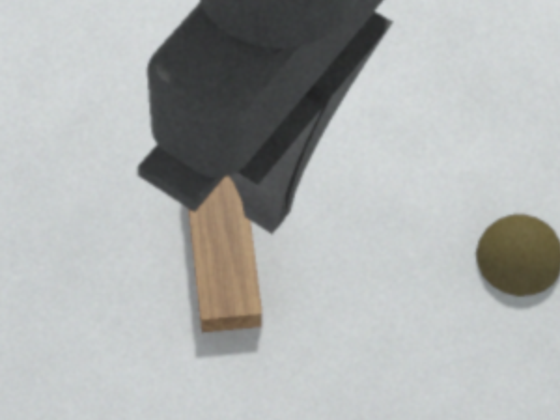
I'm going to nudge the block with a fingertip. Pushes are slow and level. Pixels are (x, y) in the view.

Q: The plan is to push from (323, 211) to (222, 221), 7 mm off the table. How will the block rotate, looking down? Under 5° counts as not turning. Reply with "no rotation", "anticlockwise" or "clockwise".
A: anticlockwise
